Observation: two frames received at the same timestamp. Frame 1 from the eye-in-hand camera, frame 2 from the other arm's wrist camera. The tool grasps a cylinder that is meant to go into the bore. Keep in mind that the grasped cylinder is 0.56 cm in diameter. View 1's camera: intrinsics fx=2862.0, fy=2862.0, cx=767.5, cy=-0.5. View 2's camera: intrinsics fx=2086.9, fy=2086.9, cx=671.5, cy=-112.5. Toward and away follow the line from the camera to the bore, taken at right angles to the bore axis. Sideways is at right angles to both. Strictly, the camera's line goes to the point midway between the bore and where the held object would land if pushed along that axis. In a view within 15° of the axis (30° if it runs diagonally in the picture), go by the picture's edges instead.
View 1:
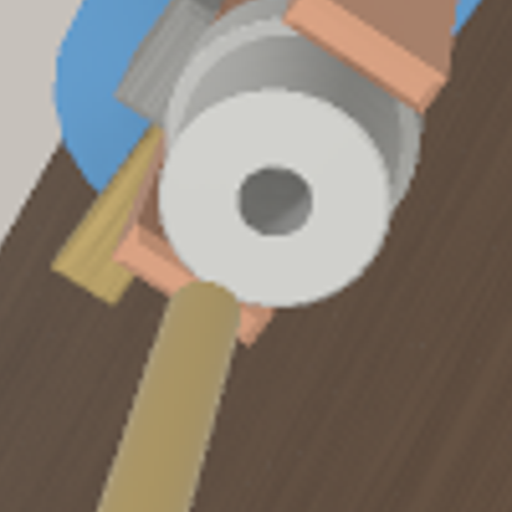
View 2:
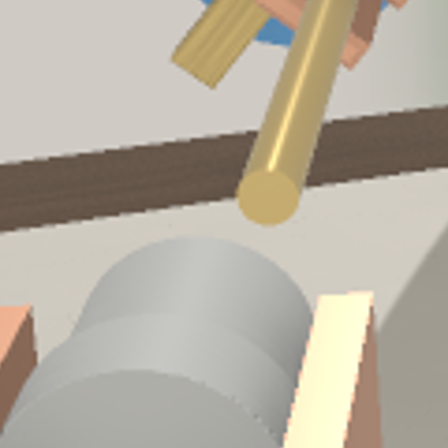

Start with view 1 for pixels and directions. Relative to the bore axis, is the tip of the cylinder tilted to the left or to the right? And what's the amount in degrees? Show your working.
Tip at (203, 315)
30 mm back along its center line: (148, 494)
If it were straight, that would be at (148, 494)
The difference has a component of 0.0 px to the right
At about 15.68 px/mm, that's 0.0 / 15.68 = 0.0 mm
Its rear end leans asin(0.0 / 30) = 0° that way
=> 0°
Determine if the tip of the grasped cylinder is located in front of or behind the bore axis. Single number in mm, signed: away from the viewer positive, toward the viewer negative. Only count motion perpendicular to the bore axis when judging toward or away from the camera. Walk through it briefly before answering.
View 1: tip at (203, 315), bore at (275, 201)
View 2: tip at (267, 197), bore at (200, 342)
Let g be the gap along the axis, d the offset away from view 1's camera, and s the offset to the right in view 1
s ≈ -2.9 mm
In view 1 it looks 9.5 mm out along the axis: 0.36 g + 0.93 d + 0.02 s = 9.5
In view 2 it looks 13.8 mm out along the axis: 0.5 g + 0.04 d - 0.86 s = 13.8
Solving: g = 22.5 mm, d = 1.6 mm
=> 1.6
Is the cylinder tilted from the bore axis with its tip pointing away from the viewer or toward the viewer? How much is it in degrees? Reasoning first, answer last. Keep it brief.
Tip at (203, 315)
30 mm back along its center line: (148, 494)
If it were straight, that would be at (148, 494)
The difference has a component of 0.0 px away from the viewer
At about 14.12 px/mm, that's 0.0 / 14.12 = 0.0 mm
Its rear end leans asin(0.0 / 30) = 0° that way
=> 0°
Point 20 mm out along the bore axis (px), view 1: (250, 293)
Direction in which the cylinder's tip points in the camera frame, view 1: [-0.07, -0.28, 0.96]
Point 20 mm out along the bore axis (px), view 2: (238, 232)
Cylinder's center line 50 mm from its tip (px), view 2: (329, 10)
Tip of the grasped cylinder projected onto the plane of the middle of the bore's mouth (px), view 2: (228, 316)
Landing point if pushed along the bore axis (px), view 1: (236, 210)
